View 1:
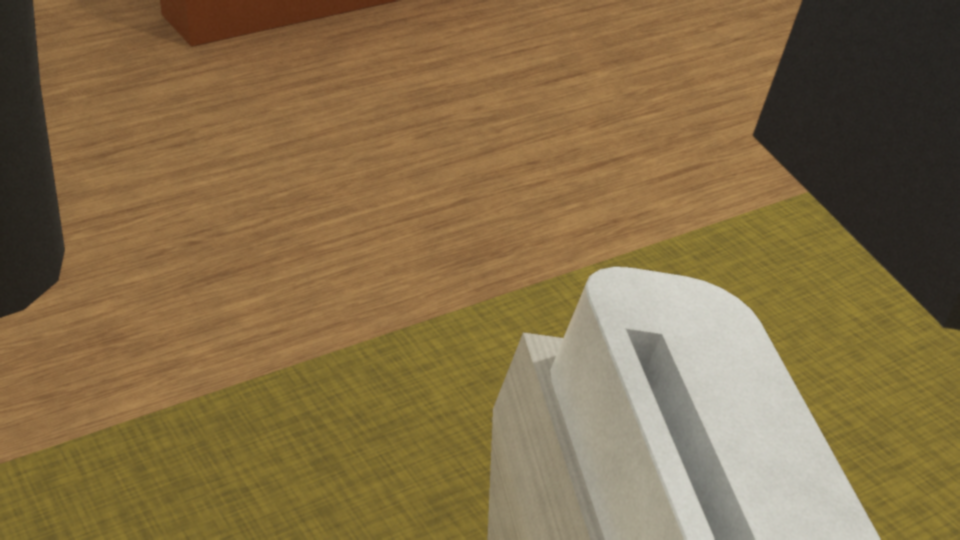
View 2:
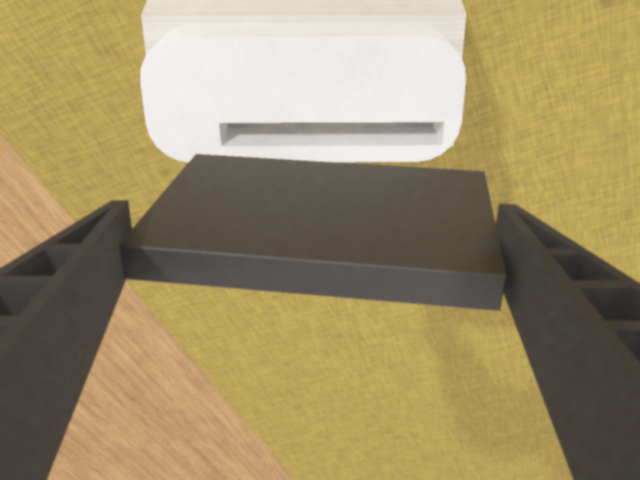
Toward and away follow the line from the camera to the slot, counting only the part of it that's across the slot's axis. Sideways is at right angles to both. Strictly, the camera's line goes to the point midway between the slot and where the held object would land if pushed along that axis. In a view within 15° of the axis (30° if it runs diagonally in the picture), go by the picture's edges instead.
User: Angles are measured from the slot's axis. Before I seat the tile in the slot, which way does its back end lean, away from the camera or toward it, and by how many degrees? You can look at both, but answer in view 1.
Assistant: Away from the camera, by 6.5 degrees.
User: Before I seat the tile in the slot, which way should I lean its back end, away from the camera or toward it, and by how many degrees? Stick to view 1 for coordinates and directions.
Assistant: Toward the camera, by 6.5 degrees.
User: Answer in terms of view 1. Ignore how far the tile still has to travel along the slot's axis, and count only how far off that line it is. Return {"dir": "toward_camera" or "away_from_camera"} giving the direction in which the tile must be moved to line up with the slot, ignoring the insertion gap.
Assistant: {"dir": "toward_camera"}
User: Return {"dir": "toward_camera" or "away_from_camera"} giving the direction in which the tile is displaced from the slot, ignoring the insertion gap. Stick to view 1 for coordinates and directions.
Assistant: {"dir": "away_from_camera"}
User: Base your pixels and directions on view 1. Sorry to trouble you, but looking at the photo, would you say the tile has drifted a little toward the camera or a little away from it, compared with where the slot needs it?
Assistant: away
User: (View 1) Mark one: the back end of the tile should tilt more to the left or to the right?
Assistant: right
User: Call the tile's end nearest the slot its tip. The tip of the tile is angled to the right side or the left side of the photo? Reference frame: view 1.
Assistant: It is angled to the right side.
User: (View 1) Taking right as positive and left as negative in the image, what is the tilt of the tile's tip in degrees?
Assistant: 4.9°
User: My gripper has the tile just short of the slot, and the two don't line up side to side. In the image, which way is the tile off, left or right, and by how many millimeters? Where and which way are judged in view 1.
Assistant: Right, 5.1 mm
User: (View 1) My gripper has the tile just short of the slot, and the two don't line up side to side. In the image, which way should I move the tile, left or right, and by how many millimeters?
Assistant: Left, 5.1 mm
